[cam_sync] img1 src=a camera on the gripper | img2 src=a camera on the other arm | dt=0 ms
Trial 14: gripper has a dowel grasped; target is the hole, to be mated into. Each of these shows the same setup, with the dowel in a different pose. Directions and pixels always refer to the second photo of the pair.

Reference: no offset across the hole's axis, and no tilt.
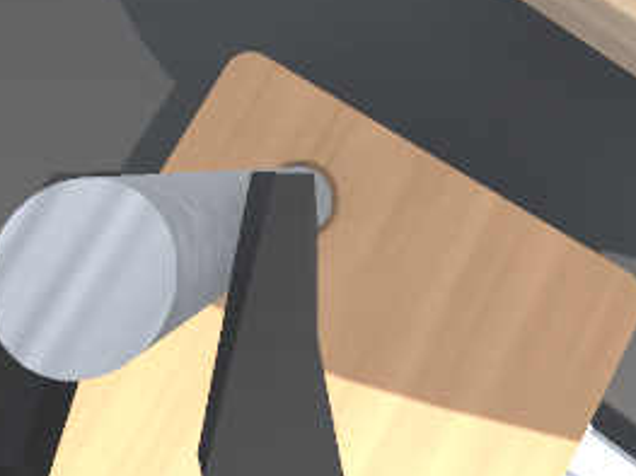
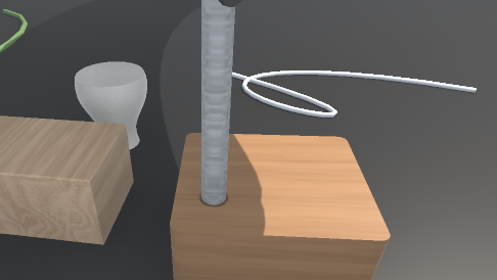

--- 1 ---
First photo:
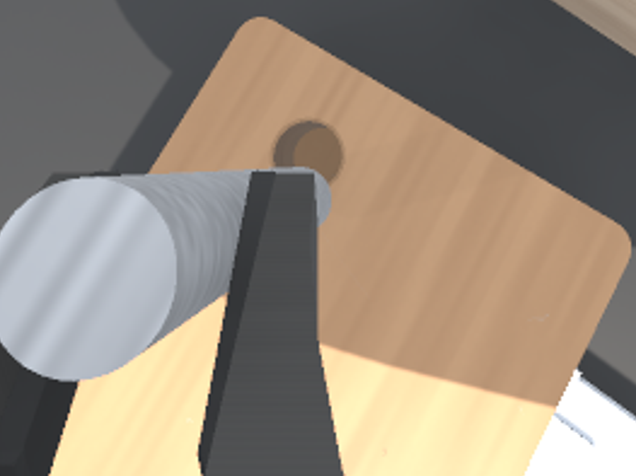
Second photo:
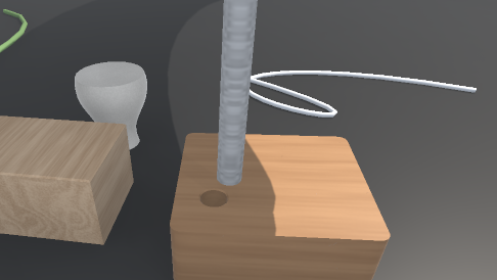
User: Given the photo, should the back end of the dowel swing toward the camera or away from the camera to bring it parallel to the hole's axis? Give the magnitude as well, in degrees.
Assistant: Away, 1°
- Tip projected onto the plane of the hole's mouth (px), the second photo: [228, 193]
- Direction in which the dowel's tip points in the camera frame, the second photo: [0.01, 0.78, 0.62]
